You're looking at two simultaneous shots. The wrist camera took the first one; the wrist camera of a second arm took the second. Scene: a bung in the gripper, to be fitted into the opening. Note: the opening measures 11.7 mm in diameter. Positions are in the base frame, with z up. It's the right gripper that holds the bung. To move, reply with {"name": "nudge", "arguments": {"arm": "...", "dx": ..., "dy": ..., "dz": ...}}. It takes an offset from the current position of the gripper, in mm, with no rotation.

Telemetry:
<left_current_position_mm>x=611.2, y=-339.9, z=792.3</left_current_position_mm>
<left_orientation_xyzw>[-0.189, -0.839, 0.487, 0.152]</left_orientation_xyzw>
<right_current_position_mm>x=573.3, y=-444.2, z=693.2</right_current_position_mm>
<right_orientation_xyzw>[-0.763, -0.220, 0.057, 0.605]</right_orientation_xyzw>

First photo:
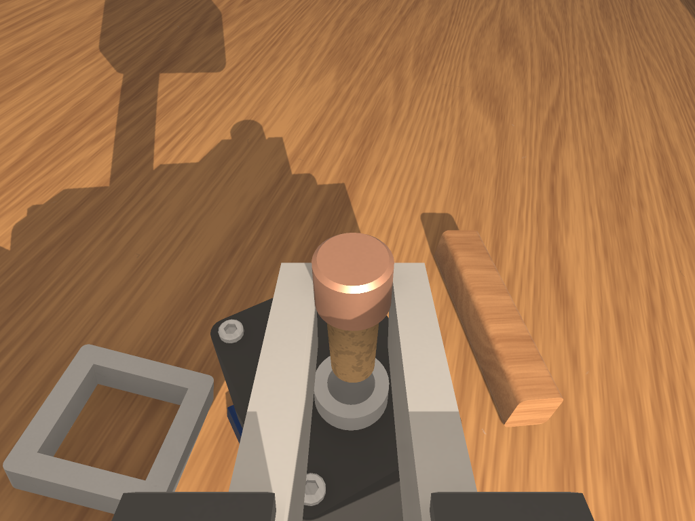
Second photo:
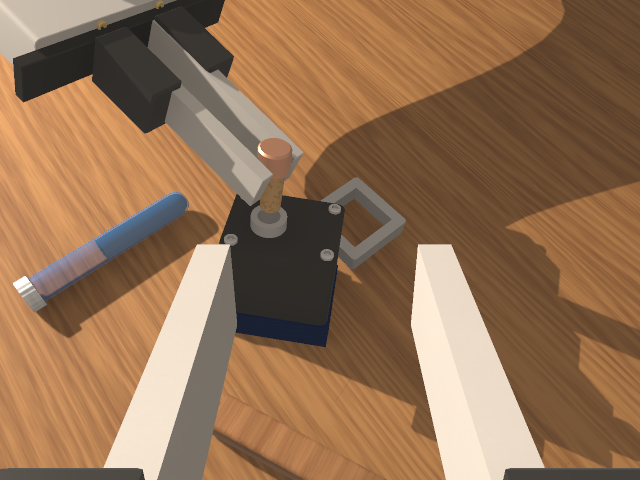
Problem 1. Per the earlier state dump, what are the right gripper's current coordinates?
x=573.3, y=-444.2, z=693.2

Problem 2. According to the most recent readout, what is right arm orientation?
[-0.763, -0.220, 0.057, 0.605]
